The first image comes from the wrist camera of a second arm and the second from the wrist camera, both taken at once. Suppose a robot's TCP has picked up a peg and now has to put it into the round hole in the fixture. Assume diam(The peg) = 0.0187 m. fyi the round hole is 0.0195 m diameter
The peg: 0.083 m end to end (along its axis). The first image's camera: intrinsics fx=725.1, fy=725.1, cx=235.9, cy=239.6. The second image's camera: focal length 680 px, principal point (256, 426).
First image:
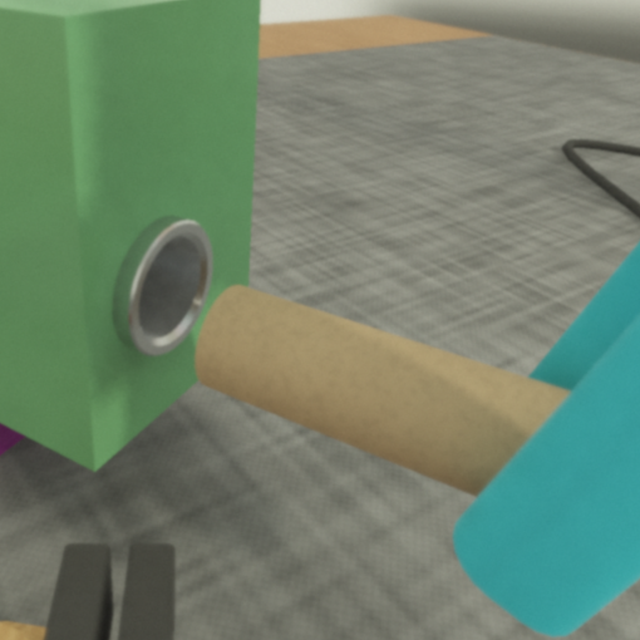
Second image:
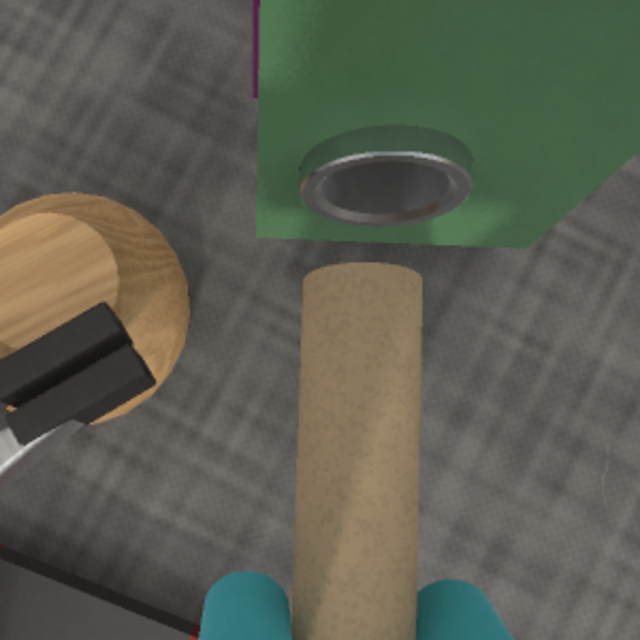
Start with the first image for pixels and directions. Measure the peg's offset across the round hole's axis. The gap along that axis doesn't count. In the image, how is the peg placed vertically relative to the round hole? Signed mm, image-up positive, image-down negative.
-5 mm
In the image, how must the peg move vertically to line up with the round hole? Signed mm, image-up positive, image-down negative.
+5 mm
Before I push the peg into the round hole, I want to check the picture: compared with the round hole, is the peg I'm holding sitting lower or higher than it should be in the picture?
lower
